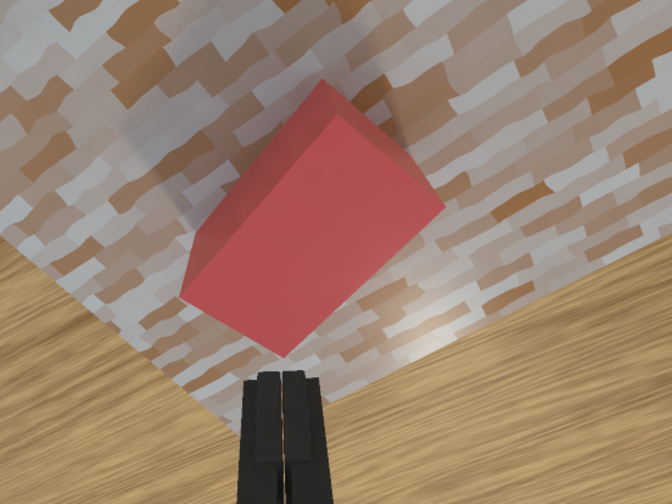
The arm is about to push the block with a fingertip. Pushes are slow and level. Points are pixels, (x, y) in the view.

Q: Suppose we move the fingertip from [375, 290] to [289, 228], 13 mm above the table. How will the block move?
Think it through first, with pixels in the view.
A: In the view, it goes mostly left.
The center of mass is at [302, 221]. Projected to the push's height, it's at [300, 206].
The push's line passes below the center of mass.
Pushing left, below the center of mass, turns it clockwise.
Answer: It slides, and turns clockwise by about 35° (seen from above).
